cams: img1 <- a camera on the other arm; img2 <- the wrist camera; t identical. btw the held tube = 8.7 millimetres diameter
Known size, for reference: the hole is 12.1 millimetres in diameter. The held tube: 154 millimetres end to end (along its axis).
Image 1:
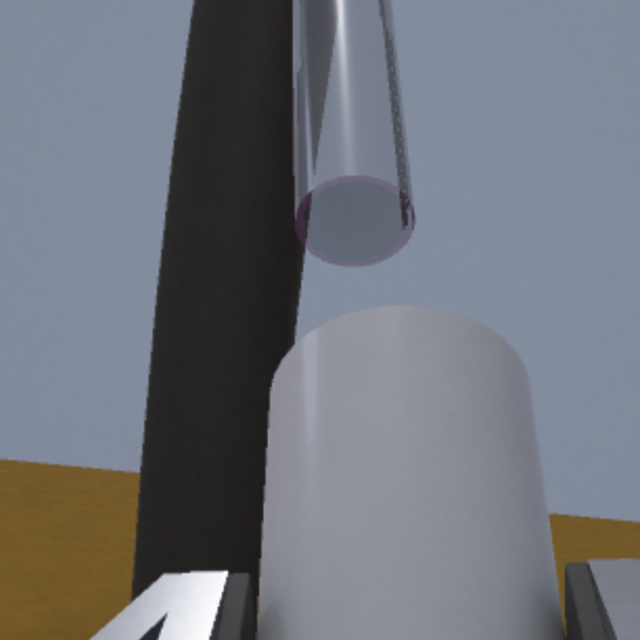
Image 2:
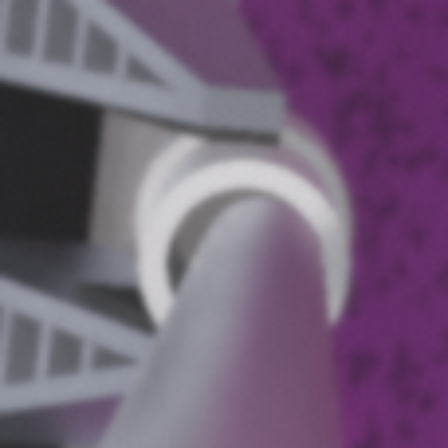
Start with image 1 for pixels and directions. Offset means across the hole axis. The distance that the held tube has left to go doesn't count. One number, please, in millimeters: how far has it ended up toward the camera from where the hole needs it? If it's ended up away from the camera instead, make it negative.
-1.0 mm
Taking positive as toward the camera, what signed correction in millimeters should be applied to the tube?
+1.0 mm
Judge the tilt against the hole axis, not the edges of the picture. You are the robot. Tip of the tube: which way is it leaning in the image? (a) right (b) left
a
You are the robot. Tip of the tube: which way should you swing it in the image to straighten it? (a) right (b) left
b
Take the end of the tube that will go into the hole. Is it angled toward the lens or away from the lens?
Away from the lens
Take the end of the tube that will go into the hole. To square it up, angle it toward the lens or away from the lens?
Toward the lens
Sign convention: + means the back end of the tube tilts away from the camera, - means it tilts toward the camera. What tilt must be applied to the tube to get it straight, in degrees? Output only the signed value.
+1.5
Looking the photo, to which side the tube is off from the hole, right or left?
Left
